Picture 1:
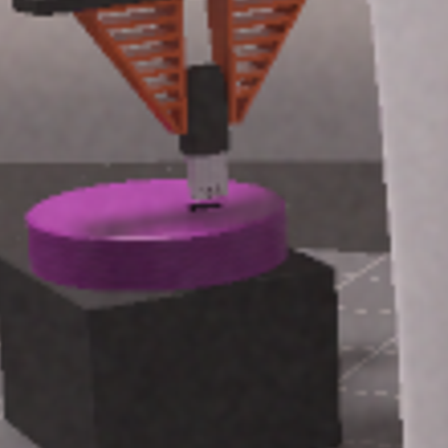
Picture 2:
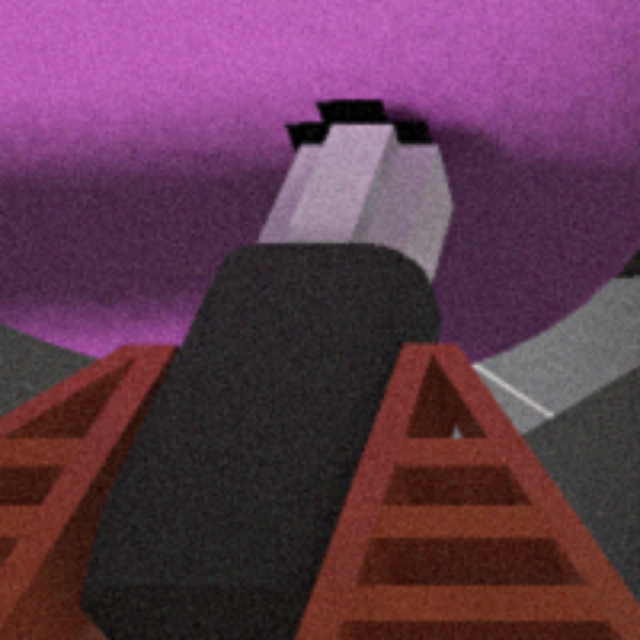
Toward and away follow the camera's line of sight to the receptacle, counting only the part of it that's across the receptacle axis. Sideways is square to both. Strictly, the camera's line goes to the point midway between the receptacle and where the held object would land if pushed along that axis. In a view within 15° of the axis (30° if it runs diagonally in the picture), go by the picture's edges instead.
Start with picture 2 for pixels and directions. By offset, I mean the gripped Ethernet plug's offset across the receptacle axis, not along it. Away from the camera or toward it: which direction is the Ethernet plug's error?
Toward the camera.
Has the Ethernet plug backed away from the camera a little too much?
No
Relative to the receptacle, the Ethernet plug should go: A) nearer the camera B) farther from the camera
B
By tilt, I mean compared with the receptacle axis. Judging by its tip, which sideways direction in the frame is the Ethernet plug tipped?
Right
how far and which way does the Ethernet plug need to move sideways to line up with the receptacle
1.6 mm left
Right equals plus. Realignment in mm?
-1.6 mm
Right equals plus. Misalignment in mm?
1.6 mm
